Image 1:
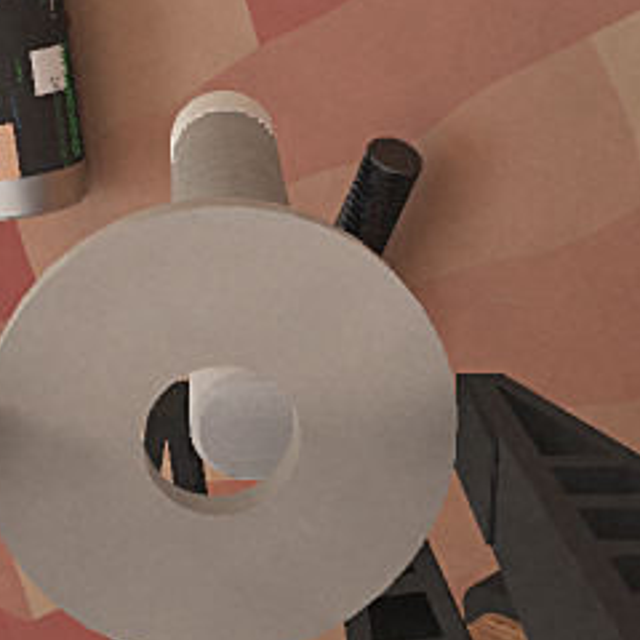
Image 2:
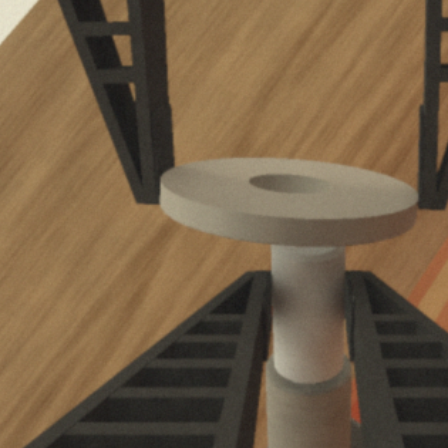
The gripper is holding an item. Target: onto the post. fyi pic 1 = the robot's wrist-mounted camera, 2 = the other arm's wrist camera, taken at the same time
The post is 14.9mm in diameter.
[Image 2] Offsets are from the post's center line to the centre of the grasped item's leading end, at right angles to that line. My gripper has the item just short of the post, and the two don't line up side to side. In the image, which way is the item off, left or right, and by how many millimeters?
Left, 4 mm

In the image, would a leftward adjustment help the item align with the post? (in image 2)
No

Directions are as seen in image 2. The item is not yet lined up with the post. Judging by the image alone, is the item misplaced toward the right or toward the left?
Toward the left

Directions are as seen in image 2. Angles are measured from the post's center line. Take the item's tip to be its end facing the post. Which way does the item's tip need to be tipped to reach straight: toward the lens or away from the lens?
Away from the lens, by 10°.

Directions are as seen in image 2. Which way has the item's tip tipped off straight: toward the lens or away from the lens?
Toward the lens, by 10°.

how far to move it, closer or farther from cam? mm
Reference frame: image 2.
closer, 5 mm

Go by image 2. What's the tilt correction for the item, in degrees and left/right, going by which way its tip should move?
5° right

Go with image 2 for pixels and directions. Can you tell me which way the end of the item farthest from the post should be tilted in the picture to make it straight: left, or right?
Left
